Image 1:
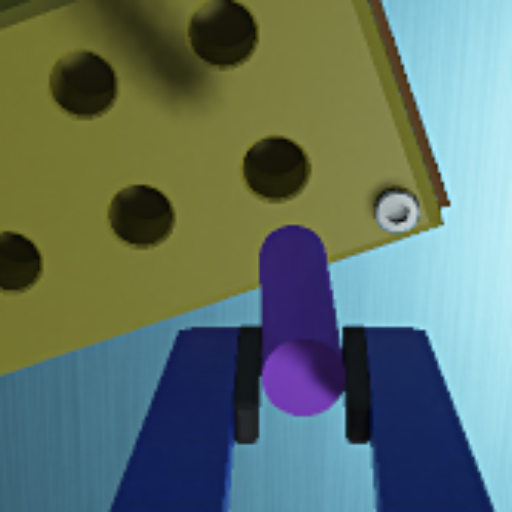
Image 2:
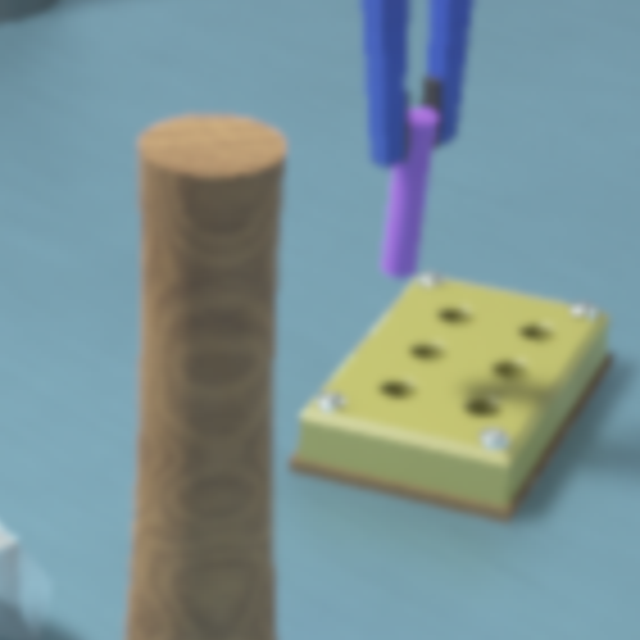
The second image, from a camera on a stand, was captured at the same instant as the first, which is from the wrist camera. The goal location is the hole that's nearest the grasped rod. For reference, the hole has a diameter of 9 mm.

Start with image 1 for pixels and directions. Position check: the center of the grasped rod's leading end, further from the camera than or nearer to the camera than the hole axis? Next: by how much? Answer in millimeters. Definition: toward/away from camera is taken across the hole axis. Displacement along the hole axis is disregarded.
0.4 mm further
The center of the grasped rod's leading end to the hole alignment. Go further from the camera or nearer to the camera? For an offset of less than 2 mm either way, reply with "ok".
ok
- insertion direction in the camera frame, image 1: [-0.01, -0.42, 0.91]
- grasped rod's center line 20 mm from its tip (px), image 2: (409, 190)
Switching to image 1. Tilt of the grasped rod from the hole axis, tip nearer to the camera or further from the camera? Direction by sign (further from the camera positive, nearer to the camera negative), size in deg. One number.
+4.9
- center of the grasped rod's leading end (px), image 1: (292, 257)
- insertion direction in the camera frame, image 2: [0.01, 0.87, 0.50]
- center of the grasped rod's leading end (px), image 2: (399, 269)
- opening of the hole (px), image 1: (275, 169)
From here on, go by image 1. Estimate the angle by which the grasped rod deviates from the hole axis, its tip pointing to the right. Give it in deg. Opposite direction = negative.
-1.3
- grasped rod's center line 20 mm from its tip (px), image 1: (298, 313)
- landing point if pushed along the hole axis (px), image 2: (391, 391)
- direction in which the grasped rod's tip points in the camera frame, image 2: [-0.03, 0.83, 0.56]
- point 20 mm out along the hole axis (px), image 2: (404, 311)
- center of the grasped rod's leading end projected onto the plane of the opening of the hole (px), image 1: (291, 171)
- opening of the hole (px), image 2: (399, 388)
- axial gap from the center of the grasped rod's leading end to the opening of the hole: 31.1 mm
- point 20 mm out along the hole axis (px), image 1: (274, 221)
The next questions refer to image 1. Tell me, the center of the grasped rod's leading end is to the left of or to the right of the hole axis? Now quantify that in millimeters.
2.3 mm right
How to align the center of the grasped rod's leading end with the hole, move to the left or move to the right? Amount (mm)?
2.3 mm left
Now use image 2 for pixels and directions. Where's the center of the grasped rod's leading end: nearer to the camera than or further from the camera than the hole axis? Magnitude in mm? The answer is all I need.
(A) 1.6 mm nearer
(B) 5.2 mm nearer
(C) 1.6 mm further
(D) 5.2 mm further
A
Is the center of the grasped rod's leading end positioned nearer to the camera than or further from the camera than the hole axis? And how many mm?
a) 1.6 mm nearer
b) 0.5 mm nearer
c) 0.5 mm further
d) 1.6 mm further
a
